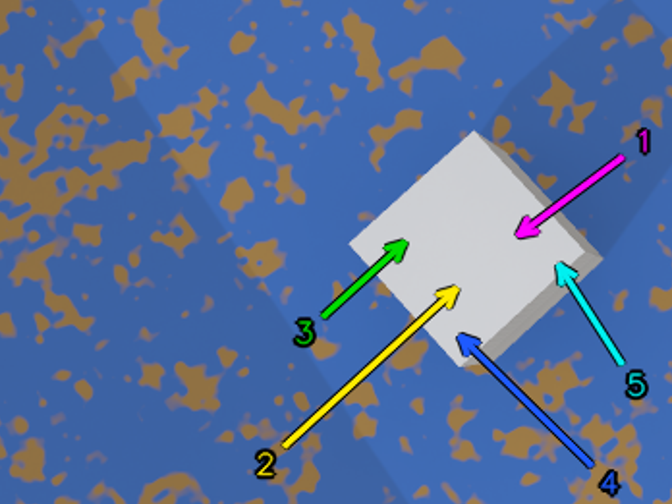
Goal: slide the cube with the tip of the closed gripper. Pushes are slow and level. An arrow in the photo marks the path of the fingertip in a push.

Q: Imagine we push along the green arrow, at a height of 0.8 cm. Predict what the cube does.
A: It slides, and turns clockwise by about 30° (seen from above).
